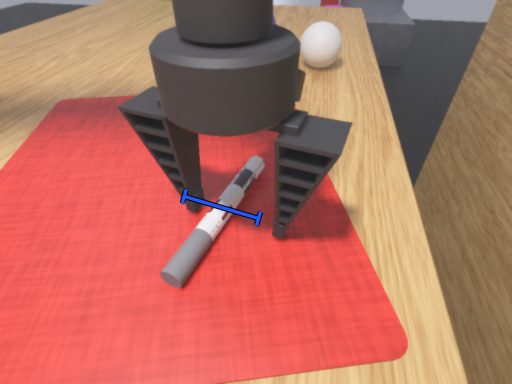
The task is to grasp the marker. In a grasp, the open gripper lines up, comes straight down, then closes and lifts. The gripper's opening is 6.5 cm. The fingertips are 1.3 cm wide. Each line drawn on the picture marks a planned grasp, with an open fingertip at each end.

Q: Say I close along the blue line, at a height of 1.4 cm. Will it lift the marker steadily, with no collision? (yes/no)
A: no

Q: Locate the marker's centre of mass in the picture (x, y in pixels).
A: [222, 210]
